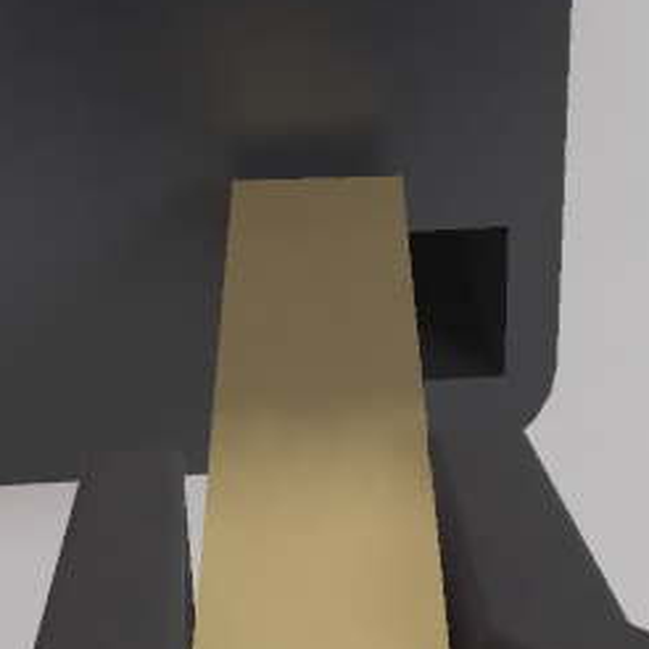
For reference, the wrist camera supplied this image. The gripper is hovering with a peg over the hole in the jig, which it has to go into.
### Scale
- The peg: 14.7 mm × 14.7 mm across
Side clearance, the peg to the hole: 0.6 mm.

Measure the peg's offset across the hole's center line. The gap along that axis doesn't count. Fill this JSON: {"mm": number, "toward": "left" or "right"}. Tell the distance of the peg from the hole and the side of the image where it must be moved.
{"mm": 7.9, "toward": "right"}

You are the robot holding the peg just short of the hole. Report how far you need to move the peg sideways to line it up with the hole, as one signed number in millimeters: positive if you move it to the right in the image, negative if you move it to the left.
+7.9 mm

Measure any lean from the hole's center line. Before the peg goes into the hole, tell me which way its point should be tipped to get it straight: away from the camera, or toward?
Away

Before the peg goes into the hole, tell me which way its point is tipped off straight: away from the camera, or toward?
Toward

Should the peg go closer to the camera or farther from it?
Farther

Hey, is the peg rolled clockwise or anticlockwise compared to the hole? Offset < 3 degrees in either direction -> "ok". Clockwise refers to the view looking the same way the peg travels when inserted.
ok

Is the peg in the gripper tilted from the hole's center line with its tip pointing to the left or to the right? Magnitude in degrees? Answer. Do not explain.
5.8 degrees right

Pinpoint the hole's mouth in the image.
[422, 307]

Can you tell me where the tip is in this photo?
[319, 249]

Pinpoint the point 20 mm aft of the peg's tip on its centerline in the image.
[321, 390]

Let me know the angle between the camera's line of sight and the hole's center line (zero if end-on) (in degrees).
29.6

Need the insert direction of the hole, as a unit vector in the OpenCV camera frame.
[-0.05, -0.36, 0.93]

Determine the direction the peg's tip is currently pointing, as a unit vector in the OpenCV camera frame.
[0.03, -0.48, 0.88]

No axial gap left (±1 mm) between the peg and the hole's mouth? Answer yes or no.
No

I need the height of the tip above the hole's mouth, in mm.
4.8

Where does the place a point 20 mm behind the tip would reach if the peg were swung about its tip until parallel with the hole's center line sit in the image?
[340, 363]

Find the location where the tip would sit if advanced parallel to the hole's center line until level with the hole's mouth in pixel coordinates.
[315, 225]
